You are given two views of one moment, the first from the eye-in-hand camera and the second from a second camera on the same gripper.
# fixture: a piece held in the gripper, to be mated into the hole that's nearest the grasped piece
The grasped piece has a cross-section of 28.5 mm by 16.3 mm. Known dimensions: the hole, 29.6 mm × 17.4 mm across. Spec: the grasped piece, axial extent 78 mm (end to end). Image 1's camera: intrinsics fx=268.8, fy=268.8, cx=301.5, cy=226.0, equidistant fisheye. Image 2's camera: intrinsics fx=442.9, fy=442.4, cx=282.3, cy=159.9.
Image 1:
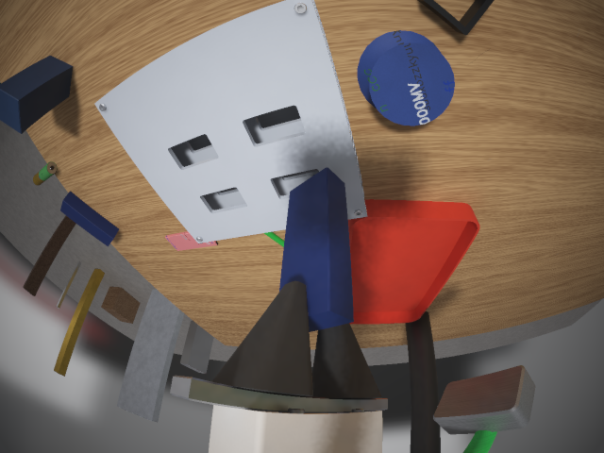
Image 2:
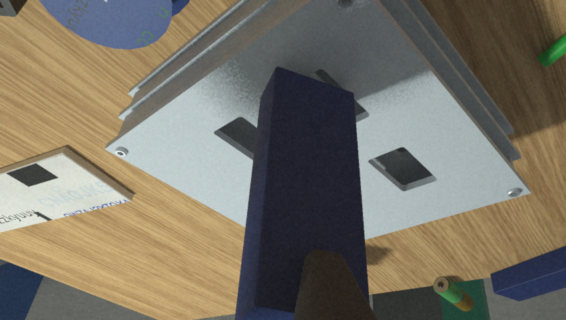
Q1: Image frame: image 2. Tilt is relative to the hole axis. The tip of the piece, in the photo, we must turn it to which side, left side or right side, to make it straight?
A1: right

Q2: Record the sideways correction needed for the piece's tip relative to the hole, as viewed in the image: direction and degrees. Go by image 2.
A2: Right, 3°

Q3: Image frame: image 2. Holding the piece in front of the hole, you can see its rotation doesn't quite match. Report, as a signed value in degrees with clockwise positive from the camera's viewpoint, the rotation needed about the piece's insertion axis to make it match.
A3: +26 degrees

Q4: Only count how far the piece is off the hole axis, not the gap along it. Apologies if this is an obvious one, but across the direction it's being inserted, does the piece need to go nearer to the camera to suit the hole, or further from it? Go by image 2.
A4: further

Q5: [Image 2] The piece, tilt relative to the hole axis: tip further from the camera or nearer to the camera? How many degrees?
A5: further, 3°

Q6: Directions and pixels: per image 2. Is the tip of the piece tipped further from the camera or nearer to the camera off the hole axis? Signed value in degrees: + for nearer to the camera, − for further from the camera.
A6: -3
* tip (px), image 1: (316, 187)
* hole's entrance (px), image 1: (297, 184)
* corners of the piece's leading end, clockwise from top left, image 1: (289, 191), (327, 166), (345, 184), (308, 206)
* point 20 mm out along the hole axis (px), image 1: (294, 208)
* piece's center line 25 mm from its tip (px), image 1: (316, 221)
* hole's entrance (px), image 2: (328, 103)
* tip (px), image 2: (306, 96)
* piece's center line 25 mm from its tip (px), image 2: (305, 152)
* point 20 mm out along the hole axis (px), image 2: (326, 146)
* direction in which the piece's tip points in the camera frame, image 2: [0.05, -0.78, 0.62]
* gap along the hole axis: 6.0 mm
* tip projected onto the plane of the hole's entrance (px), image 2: (307, 84)
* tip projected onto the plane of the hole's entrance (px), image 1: (317, 181)

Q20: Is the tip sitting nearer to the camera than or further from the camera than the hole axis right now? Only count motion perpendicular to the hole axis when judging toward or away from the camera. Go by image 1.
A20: nearer

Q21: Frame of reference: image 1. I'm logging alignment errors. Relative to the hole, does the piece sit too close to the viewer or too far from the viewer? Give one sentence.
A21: It sits too close to the viewer.
